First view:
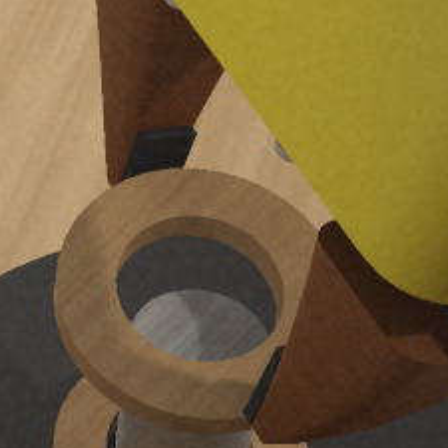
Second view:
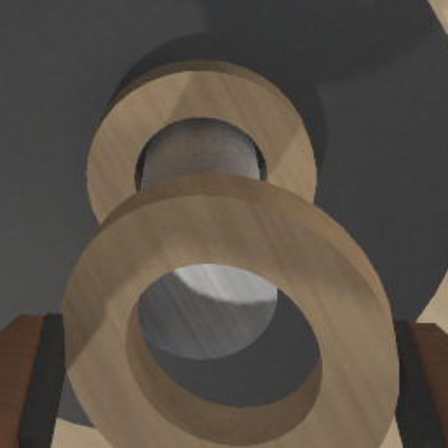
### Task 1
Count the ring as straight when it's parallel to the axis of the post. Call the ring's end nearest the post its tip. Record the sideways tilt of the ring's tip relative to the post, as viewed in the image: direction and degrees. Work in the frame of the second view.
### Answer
Right, 10°

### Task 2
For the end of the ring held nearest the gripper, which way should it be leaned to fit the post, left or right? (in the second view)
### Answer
right

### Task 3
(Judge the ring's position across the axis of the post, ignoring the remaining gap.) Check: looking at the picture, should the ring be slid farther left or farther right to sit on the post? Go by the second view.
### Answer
Farther left

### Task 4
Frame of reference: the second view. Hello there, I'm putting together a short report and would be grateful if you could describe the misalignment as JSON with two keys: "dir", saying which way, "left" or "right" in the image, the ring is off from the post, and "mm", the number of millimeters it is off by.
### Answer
{"dir": "right", "mm": 4}

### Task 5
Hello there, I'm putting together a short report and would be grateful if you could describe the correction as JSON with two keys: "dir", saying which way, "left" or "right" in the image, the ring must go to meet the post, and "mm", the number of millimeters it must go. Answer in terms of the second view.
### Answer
{"dir": "left", "mm": 4}

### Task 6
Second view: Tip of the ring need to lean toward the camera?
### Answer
Yes
